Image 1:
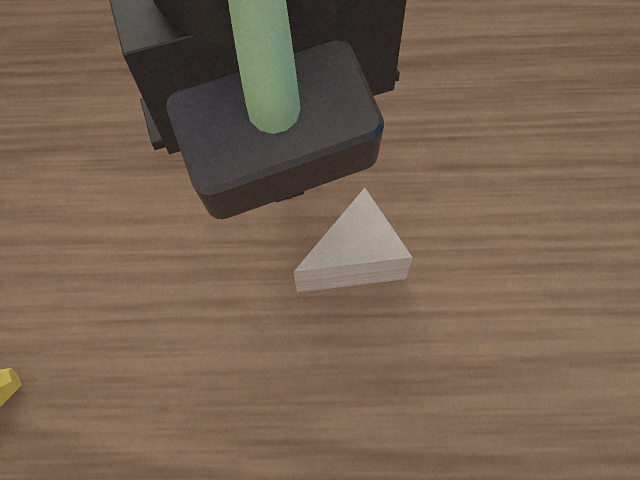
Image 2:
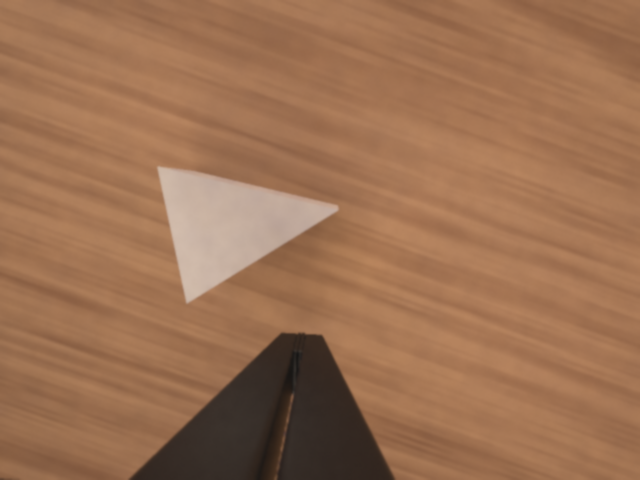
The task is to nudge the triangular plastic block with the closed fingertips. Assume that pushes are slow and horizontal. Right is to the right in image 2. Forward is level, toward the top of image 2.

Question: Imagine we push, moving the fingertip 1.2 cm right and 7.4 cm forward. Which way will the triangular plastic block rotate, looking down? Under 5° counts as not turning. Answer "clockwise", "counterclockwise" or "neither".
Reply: counterclockwise

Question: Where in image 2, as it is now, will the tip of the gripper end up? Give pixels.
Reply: [332, 150]

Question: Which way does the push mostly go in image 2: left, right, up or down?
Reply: up

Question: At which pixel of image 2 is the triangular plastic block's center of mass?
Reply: [239, 223]
